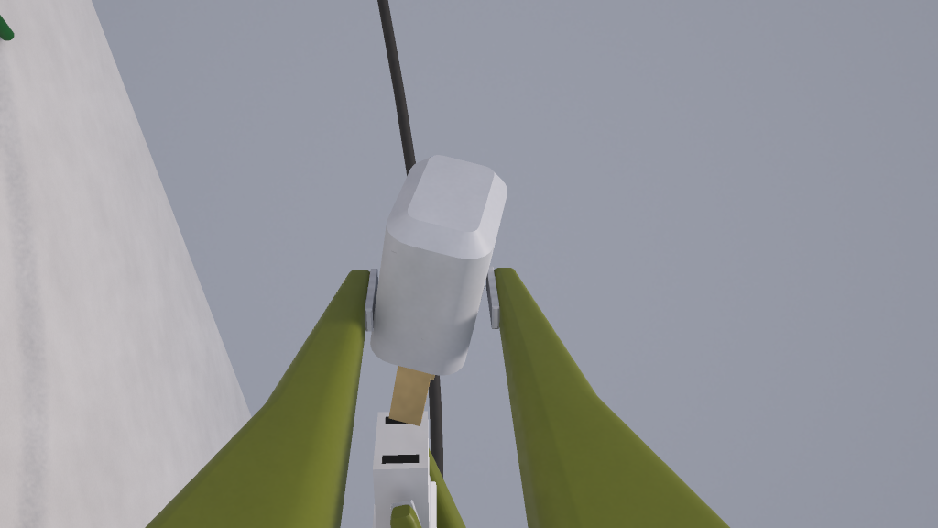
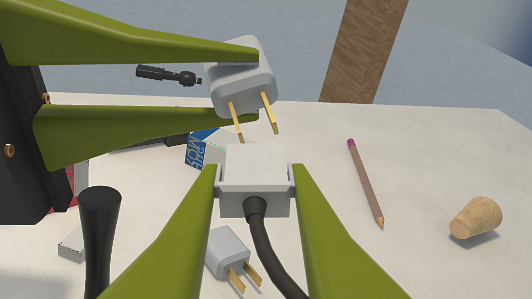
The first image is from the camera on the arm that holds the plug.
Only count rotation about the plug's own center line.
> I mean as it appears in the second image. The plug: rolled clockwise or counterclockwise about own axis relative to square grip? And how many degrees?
counterclockwise, 12.8°

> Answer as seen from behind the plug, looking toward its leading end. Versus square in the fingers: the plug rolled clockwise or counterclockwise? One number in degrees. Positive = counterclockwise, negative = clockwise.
-12.8

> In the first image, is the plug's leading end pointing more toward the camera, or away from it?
away

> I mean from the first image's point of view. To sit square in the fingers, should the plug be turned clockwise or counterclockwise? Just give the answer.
counterclockwise
